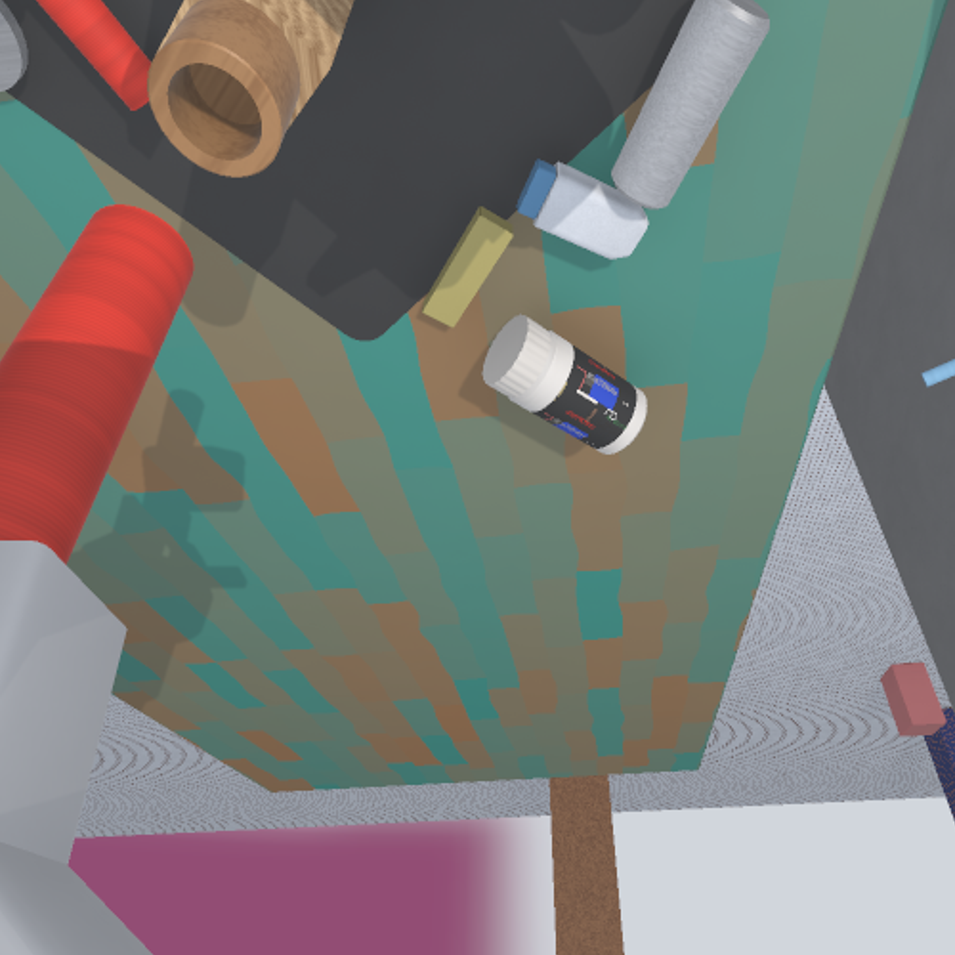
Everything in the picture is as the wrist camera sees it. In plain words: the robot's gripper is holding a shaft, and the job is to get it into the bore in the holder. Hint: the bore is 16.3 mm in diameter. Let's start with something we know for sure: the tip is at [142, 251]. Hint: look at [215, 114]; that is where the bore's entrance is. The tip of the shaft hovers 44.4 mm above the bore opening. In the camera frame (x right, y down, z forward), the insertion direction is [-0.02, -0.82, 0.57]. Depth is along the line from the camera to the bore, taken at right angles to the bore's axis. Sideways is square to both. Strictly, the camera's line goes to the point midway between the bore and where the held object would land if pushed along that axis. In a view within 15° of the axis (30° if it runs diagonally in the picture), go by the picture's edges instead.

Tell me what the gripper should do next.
It's lined up and straight, so slide it straight in.

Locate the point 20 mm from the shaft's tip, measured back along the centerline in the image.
[96, 339]

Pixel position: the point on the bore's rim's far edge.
[197, 148]

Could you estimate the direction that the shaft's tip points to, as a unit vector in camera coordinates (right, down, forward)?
[-0.02, -0.82, 0.57]

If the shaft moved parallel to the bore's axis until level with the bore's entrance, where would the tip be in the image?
[214, 114]
